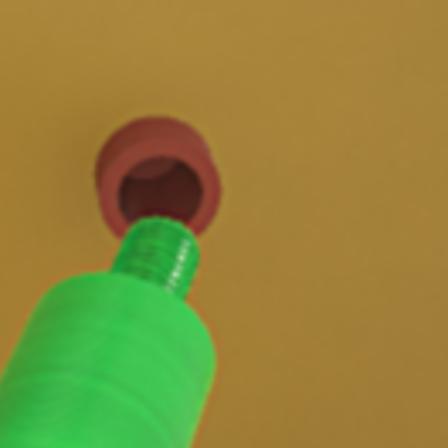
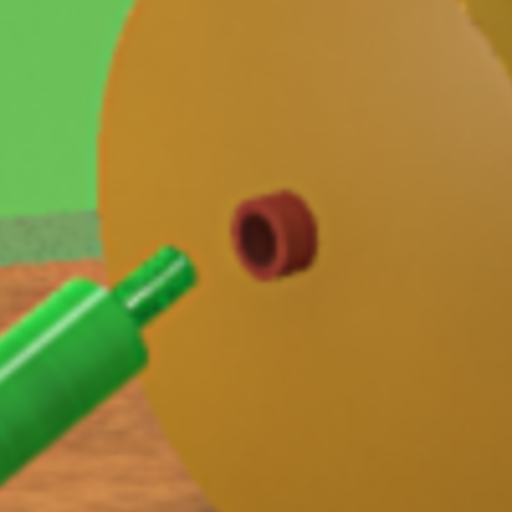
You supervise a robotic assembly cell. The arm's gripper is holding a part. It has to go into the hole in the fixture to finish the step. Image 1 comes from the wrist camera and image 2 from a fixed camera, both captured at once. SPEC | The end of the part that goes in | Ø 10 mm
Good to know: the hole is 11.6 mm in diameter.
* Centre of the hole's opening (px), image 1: (160, 196)
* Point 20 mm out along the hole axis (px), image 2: (178, 261)
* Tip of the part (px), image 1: (162, 249)
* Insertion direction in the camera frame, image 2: [0.79, -0.24, 0.57]
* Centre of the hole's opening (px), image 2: (258, 240)
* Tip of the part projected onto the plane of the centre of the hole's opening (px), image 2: (254, 245)

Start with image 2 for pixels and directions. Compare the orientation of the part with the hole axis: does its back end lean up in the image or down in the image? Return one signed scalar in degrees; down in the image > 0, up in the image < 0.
21

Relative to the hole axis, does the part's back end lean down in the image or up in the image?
Down
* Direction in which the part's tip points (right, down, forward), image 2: [0.69, -0.58, 0.43]
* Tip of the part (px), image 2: (180, 265)

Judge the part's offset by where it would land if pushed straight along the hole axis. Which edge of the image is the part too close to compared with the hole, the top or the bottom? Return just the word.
bottom

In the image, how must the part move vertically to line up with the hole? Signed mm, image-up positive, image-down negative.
+0.8 mm
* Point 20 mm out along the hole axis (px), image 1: (177, 258)
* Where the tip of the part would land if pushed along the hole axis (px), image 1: (147, 191)
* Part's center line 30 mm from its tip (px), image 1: (97, 403)

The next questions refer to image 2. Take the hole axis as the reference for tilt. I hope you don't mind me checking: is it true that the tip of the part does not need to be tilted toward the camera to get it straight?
Yes

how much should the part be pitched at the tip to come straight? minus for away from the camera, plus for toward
-6°
